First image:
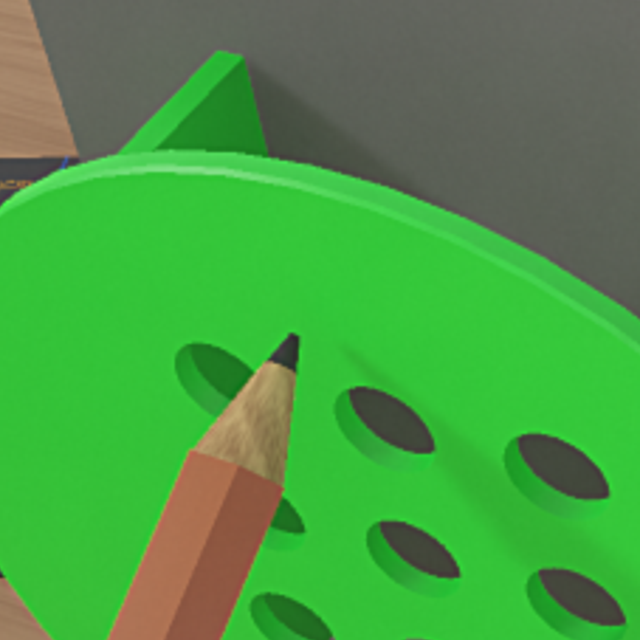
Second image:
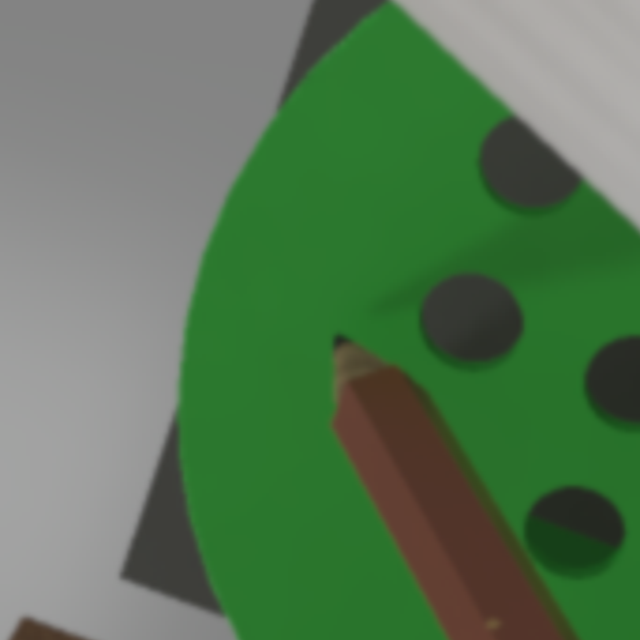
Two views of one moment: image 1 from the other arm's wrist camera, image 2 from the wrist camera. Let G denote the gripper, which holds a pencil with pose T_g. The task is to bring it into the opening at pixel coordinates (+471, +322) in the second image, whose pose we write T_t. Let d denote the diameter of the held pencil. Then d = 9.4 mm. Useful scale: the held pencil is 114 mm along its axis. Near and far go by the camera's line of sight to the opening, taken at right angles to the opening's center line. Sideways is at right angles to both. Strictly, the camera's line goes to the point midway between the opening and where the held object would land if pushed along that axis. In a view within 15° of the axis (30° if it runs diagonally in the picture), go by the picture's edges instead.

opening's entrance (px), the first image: (384, 430)
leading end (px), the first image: (295, 334)
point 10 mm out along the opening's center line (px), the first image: (326, 509)
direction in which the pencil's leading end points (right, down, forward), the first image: [0.35, -0.91, 0.22]
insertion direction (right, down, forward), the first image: [0.41, -0.66, 0.63]
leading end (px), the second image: (338, 338)
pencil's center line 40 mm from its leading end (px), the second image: (482, 586)
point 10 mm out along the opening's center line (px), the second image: (458, 362)
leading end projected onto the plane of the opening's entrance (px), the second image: (341, 330)
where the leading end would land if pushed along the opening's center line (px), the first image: (307, 319)
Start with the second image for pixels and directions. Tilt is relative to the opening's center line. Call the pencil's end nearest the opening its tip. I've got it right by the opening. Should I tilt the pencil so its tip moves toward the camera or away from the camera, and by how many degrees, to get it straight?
Tip away from the camera, 1.7°
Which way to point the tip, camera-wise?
Away from the camera.
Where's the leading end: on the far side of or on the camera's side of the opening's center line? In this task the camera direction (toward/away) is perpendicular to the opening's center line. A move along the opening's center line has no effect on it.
far side
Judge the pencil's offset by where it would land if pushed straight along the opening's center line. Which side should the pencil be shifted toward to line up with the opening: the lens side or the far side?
the lens side
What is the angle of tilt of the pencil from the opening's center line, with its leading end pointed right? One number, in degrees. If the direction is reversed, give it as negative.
-28.2
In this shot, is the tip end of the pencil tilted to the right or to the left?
It's tilted to the left.
